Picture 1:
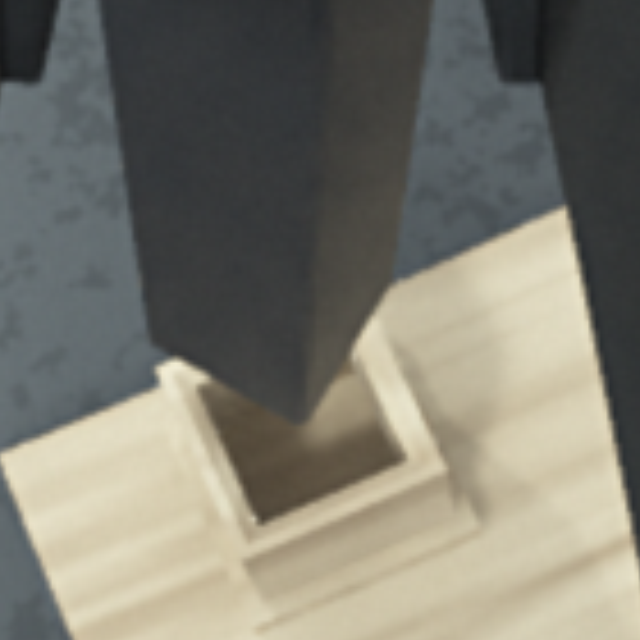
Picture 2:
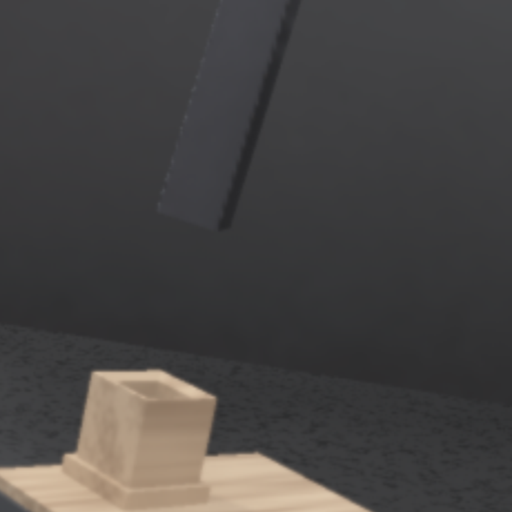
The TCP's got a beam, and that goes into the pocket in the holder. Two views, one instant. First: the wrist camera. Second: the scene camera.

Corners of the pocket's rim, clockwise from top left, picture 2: (108, 375), (159, 374), (200, 395), (148, 396)
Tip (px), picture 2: (193, 219)
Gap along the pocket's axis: 4.03 cm

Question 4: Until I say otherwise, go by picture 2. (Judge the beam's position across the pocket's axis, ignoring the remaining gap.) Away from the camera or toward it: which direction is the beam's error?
Toward the camera.
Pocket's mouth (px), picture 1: (299, 419)

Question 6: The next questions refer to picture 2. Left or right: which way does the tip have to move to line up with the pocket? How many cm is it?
Left, 0.14 cm

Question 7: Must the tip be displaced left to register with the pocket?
Yes
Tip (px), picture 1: (270, 308)
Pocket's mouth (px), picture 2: (154, 385)
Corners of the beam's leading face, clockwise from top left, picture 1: (237, 190), (396, 276), (304, 430), (142, 340)

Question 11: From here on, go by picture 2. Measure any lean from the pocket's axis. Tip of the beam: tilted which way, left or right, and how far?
6° to the left

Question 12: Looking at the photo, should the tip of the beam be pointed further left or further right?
It should be pointed further right.
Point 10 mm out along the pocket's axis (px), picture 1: (290, 392)

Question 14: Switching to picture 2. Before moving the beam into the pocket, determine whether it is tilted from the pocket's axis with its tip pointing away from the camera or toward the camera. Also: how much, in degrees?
0°

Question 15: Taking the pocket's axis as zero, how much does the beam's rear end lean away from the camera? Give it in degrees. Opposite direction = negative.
0
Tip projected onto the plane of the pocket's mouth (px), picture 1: (311, 431)
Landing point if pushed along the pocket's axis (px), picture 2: (160, 387)
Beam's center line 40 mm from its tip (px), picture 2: (245, 51)
